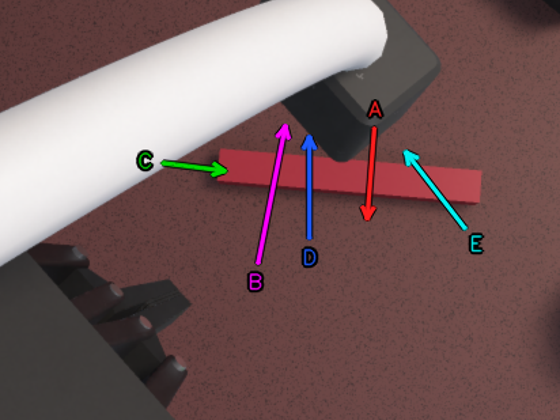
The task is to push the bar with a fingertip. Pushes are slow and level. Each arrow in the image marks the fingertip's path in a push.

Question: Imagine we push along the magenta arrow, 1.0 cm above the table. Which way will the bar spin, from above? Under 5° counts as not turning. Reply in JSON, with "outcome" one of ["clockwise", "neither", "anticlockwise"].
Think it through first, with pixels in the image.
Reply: The push goes from (258, 262) to (285, 126).
In the image, it goes mostly up.
The center of mass is at (348, 177).
The push's line passes left of the center of mass.
Pushing up, left of the center of mass, turns it clockwise.
Answer: {"outcome": "clockwise"}
